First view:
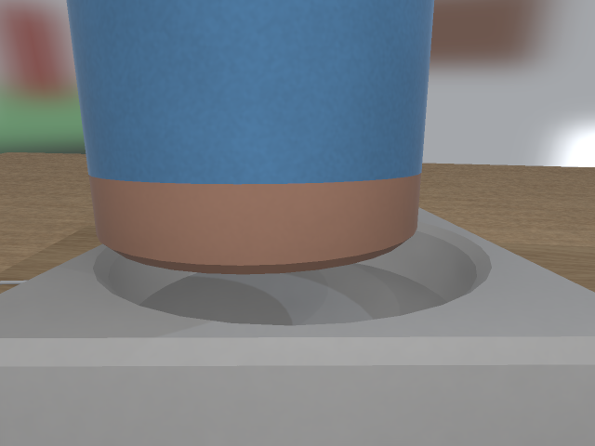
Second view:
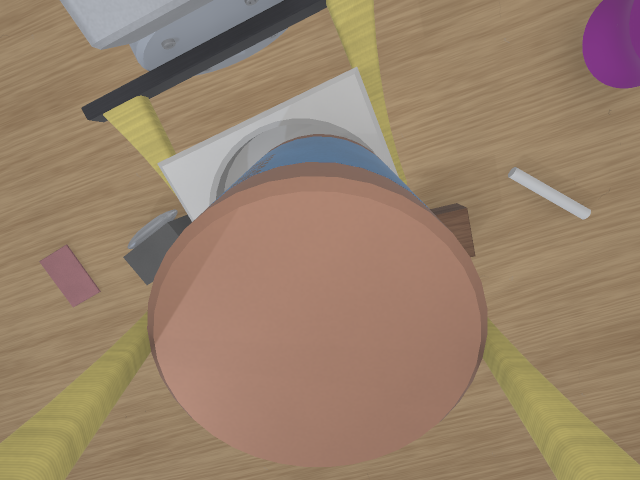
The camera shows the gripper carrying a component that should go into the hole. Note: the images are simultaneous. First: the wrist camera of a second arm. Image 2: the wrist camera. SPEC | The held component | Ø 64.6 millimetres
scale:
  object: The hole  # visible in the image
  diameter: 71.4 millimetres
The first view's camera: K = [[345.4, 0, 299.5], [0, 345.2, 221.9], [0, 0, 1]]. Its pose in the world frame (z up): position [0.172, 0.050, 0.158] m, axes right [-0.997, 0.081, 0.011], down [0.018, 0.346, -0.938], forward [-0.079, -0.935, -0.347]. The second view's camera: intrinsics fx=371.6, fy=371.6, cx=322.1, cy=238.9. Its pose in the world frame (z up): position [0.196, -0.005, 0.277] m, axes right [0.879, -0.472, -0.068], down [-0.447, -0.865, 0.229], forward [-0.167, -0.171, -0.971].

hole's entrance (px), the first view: (294, 238)
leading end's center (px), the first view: (264, 226)
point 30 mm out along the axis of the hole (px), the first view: (293, 92)
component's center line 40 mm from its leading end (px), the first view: (260, 30)
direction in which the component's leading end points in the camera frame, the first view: [0.00, 0.98, 0.21]
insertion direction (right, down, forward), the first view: [0.00, 0.98, 0.21]
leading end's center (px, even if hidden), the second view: (320, 217)
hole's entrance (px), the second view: (302, 216)
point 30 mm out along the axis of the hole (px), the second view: (298, 242)
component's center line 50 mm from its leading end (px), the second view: (319, 271)
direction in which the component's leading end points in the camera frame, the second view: [0.00, -0.35, 0.94]
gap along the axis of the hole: 2.2 mm
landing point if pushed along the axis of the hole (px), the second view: (320, 215)
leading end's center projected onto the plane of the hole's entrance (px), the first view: (264, 235)

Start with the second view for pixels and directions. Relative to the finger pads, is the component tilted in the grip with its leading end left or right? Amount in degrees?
0 deg

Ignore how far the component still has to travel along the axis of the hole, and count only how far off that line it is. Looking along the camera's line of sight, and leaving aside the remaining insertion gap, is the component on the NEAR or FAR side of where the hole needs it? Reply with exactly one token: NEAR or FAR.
NEAR

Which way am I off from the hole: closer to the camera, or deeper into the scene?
Closer to the camera.

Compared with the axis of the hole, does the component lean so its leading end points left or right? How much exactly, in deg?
0 deg

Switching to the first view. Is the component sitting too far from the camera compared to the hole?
Yes

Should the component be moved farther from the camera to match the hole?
No
